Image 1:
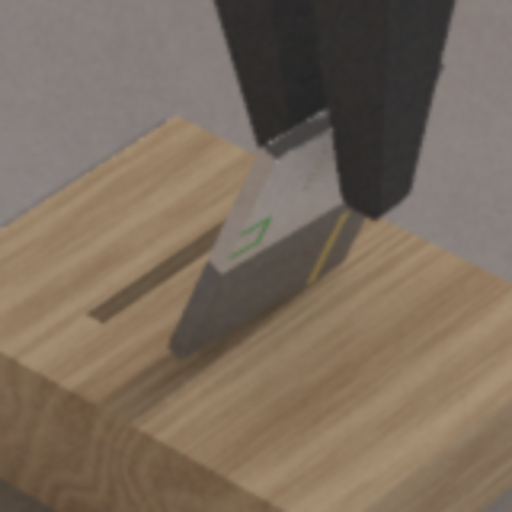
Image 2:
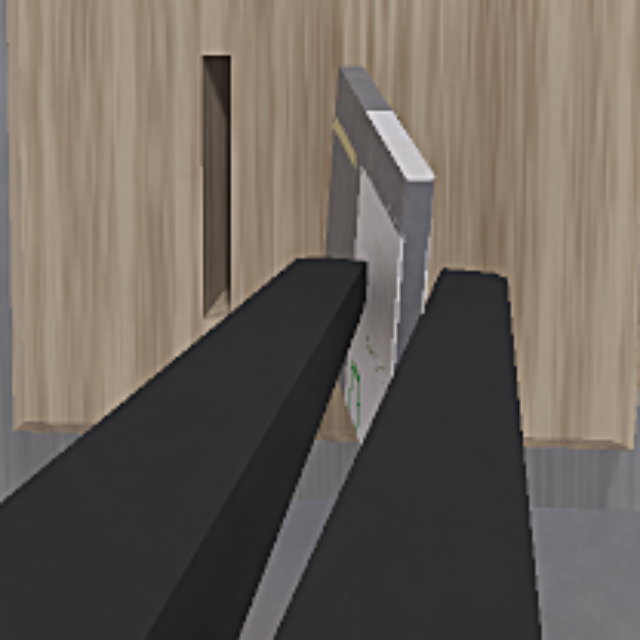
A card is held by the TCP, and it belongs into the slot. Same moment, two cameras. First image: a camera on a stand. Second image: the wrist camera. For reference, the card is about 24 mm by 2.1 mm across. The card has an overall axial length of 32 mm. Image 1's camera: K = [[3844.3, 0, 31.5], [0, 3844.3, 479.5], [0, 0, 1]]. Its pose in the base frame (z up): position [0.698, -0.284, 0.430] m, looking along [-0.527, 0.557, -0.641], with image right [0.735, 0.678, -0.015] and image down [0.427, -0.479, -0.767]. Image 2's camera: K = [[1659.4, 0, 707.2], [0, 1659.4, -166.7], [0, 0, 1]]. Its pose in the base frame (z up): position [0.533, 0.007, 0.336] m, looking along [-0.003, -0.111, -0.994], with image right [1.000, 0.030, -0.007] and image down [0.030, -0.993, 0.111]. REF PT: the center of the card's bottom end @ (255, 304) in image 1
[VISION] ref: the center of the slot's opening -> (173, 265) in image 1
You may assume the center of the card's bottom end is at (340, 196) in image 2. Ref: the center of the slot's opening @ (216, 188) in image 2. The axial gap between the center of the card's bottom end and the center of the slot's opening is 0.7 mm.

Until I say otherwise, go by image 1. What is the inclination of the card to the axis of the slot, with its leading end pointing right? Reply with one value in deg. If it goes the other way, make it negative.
-16

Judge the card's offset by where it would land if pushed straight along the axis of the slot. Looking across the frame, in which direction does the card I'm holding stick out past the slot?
To the right.

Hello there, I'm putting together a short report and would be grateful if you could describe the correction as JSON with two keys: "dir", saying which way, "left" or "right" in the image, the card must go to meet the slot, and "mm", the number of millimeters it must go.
{"dir": "left", "mm": 9}

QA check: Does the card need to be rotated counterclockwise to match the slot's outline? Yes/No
Yes

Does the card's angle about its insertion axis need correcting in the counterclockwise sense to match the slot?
Yes.

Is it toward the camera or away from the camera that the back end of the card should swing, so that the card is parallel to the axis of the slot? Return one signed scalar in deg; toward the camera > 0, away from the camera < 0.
-14

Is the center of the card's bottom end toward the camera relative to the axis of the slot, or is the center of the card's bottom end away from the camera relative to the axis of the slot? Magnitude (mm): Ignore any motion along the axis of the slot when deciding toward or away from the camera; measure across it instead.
Toward, 7 mm

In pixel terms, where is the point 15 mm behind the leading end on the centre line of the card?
(300, 214)

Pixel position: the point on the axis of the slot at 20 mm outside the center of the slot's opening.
(174, 104)

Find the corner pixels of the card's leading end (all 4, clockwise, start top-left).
(166, 347), (329, 249), (342, 263), (179, 361)

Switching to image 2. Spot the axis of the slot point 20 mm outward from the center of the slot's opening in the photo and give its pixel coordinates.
(138, 272)

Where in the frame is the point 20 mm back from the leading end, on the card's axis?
(379, 279)

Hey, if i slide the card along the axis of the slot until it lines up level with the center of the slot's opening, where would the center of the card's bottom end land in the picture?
(342, 194)

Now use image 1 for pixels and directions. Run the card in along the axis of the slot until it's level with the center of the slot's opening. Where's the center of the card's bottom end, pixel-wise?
(255, 310)

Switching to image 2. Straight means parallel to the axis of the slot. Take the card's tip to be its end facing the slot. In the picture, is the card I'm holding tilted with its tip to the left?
Yes

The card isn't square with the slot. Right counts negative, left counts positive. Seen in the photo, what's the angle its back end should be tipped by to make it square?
21°
